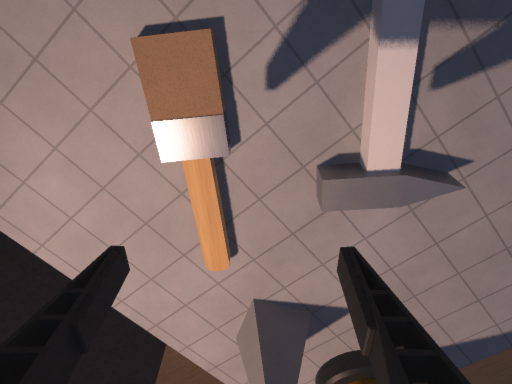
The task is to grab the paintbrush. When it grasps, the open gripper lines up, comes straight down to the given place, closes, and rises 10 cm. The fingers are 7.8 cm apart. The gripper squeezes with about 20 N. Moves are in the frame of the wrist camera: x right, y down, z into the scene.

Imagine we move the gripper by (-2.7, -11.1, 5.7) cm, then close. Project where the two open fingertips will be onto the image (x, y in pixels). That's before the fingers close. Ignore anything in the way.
(119, 33) and (262, 33)

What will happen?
It's held firmly, and lifts cleanly.
